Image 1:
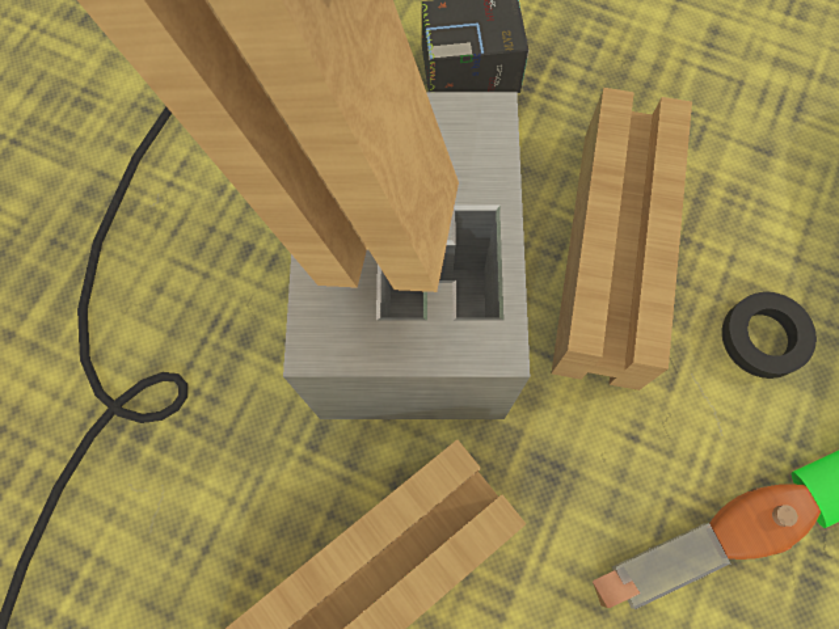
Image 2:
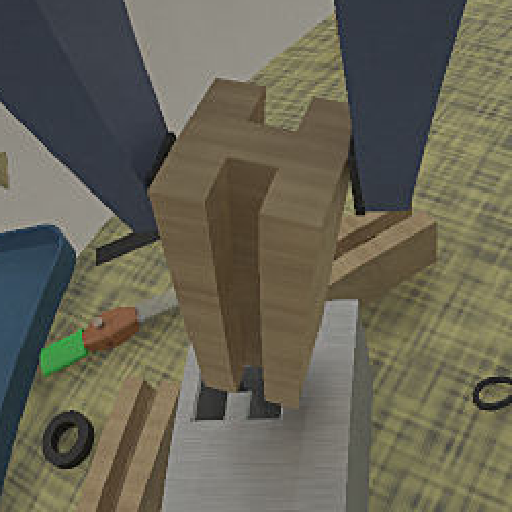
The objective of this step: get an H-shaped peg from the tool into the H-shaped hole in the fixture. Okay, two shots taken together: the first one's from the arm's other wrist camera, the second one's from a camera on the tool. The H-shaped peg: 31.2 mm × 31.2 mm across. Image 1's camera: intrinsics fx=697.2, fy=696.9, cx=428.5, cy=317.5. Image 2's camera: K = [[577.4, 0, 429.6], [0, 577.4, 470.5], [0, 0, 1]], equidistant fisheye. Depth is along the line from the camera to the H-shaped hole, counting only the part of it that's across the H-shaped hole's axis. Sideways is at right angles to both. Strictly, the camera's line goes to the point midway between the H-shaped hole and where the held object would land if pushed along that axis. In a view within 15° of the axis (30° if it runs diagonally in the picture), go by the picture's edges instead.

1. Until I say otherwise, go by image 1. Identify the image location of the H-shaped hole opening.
(439, 261)
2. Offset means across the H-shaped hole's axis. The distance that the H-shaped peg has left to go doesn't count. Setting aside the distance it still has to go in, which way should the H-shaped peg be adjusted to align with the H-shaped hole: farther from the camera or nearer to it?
Nearer
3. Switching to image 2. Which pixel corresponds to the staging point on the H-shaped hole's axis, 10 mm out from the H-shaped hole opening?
(232, 363)
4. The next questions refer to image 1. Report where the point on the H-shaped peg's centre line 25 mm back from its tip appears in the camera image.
(354, 173)
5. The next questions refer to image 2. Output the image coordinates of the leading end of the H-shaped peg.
(263, 354)
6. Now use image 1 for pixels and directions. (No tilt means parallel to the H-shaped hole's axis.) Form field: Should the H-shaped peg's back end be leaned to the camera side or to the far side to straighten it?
The back end should be leaned 8° to the camera side.
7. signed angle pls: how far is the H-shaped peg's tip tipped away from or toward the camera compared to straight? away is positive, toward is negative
-8°
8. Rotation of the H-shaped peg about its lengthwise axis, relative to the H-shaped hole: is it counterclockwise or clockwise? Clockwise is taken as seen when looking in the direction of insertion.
Clockwise
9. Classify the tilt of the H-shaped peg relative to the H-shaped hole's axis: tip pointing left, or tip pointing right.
Right
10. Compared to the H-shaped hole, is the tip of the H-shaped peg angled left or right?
Right.
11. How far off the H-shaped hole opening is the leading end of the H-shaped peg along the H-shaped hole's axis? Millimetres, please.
16.4 mm
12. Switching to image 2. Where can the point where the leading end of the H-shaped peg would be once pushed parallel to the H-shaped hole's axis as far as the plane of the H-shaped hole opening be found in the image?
(275, 377)
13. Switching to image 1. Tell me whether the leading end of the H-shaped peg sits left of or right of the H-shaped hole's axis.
Left
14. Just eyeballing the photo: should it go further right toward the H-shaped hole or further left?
It should go further right.
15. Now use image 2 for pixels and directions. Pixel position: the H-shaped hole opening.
(241, 377)
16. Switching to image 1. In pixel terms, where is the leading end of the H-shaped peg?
(388, 233)
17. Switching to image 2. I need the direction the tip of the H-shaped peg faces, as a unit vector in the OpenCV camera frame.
[-0.25, 0.20, 0.95]
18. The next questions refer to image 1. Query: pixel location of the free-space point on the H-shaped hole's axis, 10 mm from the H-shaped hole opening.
(440, 246)
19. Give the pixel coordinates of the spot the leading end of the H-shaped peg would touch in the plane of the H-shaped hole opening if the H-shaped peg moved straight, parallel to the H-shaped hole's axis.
(392, 259)
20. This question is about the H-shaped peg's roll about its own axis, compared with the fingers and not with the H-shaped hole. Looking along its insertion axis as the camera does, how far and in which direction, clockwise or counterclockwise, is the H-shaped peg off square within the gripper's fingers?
It's 11° clockwise off square in the fingers.
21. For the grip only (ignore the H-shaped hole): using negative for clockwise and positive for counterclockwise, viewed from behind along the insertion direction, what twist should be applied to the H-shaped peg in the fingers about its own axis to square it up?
11°
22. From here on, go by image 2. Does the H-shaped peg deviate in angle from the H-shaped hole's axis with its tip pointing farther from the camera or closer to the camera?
Farther
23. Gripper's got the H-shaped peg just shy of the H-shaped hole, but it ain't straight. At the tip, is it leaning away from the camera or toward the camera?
Away
